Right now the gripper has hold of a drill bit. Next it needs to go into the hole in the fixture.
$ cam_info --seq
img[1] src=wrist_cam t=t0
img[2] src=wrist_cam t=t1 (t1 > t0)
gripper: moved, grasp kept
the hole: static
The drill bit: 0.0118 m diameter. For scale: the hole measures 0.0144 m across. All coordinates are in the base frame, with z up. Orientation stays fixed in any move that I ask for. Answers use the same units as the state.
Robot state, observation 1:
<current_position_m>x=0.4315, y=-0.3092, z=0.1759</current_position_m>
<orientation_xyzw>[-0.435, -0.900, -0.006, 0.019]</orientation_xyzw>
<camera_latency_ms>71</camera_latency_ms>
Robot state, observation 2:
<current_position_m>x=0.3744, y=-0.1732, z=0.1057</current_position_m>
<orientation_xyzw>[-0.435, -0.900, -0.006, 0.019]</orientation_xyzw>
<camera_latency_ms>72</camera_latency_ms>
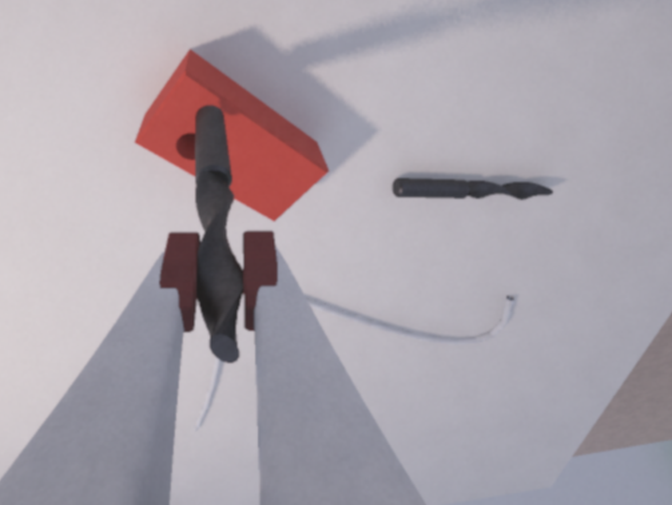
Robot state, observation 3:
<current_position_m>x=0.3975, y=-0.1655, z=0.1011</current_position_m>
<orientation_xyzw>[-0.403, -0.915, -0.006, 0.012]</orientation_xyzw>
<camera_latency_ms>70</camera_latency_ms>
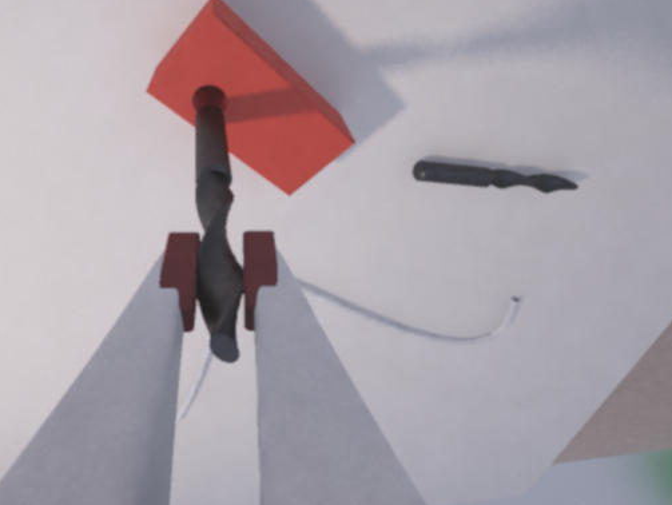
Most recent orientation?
[-0.403, -0.915, -0.006, 0.012]
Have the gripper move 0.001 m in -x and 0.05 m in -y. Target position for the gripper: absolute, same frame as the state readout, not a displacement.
x=0.3965, y=-0.2155, z=0.1011
